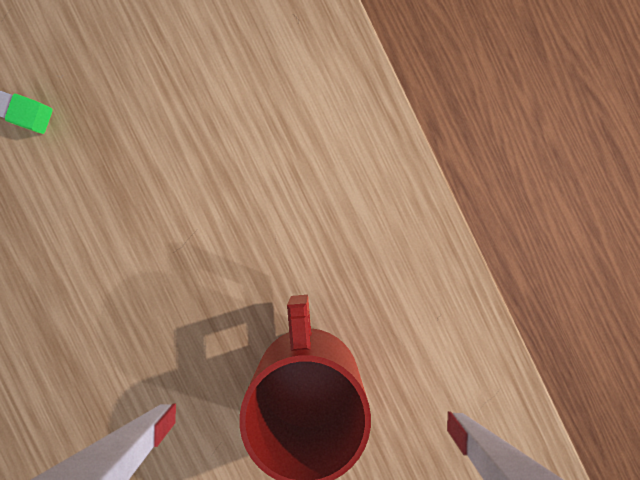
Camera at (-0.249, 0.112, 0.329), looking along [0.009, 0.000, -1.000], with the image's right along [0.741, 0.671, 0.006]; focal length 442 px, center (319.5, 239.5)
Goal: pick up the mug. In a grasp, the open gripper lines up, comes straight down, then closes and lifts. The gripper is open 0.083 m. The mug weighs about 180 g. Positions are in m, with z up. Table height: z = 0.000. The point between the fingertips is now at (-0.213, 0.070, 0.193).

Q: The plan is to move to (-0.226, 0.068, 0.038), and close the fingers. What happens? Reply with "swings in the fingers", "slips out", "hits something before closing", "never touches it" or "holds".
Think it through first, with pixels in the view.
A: Open fingertips: (235, 308) and (361, 312)
Their height above the table: 0.038 m
Way in: clear.
The fingers overlap it by 0.025 m from their tips.
Width at the pads: 0.011 m
Once gripped, the pads press on it head-on.
Weight: about 180 g
Center of mass: (306, 385), 0.051 m horizontally from the middle of where it's gripped
The pads can hold that.
Answer: holds

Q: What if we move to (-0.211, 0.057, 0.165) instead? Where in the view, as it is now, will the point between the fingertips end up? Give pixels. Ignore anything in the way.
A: (292, 414)

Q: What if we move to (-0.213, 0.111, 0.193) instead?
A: (402, 316)

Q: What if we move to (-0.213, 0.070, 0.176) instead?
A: (312, 396)
